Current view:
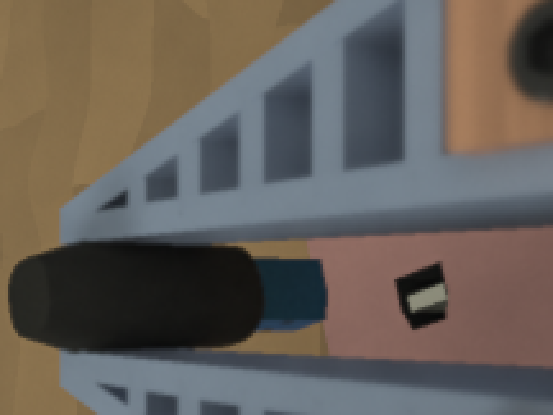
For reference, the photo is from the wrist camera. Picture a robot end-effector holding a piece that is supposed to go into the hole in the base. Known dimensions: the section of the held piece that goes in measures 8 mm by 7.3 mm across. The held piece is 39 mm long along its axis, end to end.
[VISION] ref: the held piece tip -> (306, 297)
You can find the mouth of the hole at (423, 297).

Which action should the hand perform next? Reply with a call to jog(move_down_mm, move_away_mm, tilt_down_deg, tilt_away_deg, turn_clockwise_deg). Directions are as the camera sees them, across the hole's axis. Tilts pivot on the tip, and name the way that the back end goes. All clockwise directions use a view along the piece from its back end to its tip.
jog(-0.1, 0.0, 0, 0, 0)
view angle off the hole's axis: 40°
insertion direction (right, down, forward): [0.82, 0.01, 0.58]
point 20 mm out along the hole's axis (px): (316, 296)
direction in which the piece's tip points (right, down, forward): [0.81, 0.00, 0.58]
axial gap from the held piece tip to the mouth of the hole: 21.8 mm
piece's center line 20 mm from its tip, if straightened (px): (177, 296)
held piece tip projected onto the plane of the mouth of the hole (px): (423, 298)
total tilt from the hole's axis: 0°
